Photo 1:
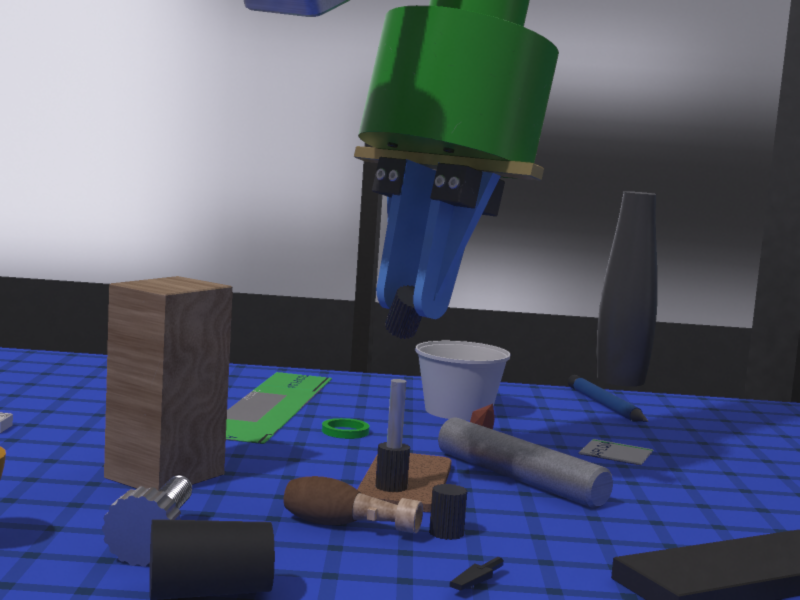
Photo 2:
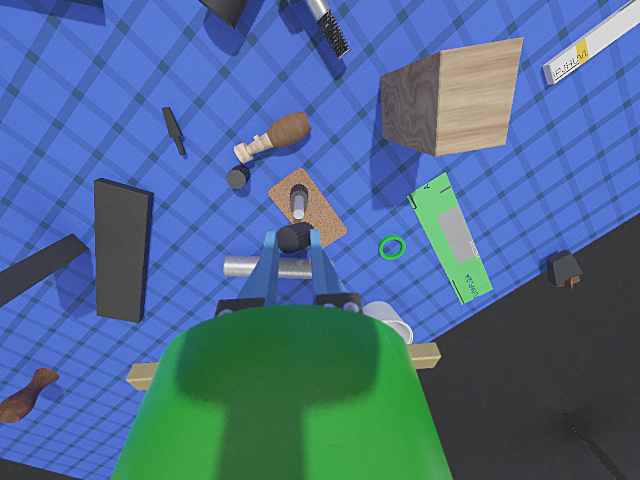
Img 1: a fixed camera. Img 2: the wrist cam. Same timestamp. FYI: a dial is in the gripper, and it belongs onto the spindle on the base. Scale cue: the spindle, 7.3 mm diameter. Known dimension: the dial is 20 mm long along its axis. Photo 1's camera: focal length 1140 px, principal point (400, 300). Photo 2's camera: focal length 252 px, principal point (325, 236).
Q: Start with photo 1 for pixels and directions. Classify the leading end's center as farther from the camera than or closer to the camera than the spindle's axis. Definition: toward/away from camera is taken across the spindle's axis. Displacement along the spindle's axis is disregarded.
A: Farther
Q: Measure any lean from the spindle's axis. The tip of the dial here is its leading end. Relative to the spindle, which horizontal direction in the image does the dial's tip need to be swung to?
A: Right
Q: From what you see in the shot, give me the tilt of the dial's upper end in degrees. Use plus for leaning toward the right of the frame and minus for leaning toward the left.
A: 13°
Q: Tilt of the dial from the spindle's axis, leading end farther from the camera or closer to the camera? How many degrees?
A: 31° farther
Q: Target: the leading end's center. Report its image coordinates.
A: (400, 327)
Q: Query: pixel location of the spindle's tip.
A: (398, 380)
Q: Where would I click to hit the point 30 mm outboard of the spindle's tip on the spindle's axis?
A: (403, 318)
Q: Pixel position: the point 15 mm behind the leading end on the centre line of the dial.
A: (409, 304)
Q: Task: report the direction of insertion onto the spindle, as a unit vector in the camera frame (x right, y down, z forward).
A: [-0.07, 0.99, 0.16]
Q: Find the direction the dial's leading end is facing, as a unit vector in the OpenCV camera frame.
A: [-0.27, 0.73, 0.63]
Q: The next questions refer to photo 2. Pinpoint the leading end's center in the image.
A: (305, 233)
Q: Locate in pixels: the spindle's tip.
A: (298, 214)
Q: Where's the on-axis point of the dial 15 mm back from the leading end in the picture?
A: (292, 238)
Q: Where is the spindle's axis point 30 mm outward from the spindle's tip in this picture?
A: (298, 233)
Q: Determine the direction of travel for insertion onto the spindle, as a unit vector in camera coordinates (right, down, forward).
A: [-0.08, -0.45, 0.89]
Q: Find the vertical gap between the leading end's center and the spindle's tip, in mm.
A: 24.5
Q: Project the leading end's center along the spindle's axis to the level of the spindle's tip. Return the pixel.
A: (304, 218)
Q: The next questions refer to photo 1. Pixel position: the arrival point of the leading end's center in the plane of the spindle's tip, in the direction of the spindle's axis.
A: (397, 378)
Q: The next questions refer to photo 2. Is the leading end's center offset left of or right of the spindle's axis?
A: Right
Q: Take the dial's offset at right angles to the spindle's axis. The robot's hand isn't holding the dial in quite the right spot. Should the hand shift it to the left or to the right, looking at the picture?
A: It should shift it to the left.
